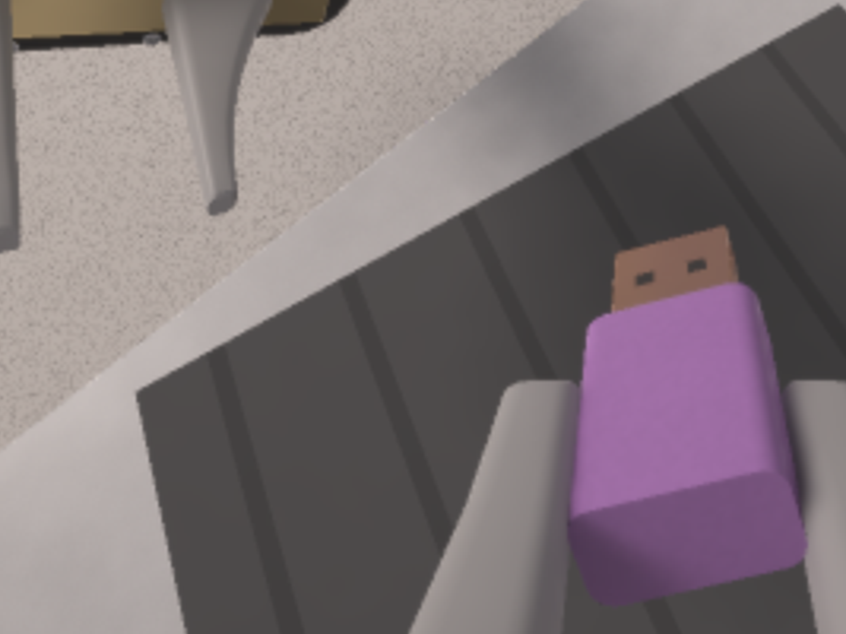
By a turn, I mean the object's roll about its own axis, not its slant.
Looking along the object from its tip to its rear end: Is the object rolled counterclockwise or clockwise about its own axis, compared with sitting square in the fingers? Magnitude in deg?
clockwise, 16°
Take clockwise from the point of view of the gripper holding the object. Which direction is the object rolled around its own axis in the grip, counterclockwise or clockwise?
counterclockwise
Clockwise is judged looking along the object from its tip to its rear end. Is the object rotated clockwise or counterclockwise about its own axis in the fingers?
clockwise
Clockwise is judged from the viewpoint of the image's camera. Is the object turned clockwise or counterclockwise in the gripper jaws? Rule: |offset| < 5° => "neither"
counterclockwise
